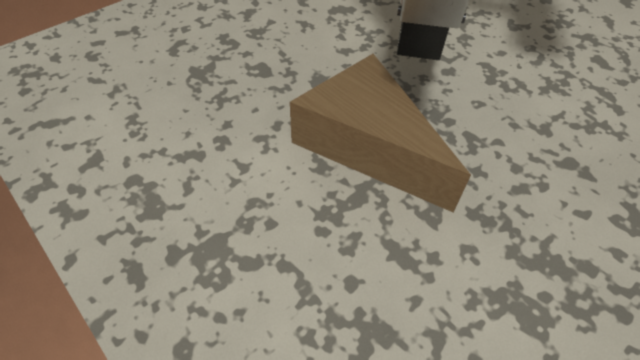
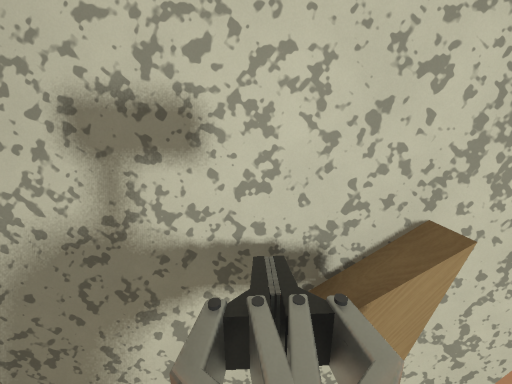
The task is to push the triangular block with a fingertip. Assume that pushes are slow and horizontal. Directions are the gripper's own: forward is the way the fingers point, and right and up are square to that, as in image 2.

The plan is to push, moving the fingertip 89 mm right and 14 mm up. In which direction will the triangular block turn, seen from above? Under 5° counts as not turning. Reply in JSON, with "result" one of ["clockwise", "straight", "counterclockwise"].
{"result": "clockwise"}

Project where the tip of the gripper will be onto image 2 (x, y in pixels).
(439, 248)

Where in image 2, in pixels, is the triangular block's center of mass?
(379, 300)

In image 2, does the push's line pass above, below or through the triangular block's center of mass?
Above it

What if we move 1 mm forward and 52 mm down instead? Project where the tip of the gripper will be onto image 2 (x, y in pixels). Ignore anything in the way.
(267, 352)

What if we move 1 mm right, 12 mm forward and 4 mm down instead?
(268, 269)

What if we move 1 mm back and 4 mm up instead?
(268, 270)
